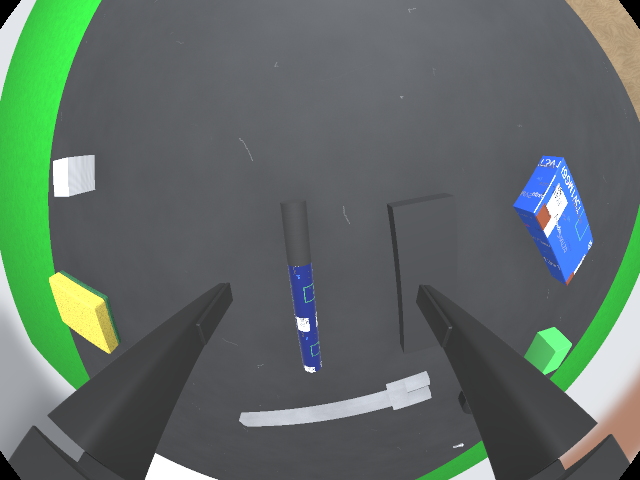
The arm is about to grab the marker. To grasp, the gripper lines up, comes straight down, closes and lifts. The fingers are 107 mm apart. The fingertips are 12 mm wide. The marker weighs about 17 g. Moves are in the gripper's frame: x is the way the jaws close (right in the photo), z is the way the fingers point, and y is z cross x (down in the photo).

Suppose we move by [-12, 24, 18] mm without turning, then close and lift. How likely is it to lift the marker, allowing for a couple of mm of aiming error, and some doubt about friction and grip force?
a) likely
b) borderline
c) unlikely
c

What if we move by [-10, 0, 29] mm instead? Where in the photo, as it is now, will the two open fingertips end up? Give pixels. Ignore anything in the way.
[232, 269] and [388, 271]

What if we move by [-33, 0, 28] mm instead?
[203, 268] and [355, 272]

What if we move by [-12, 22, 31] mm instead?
[235, 295] and [381, 298]

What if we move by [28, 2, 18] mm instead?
[283, 282] and [444, 280]

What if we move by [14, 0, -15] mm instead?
[247, 307] and [449, 305]

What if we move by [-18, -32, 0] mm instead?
[194, 237] and [394, 239]
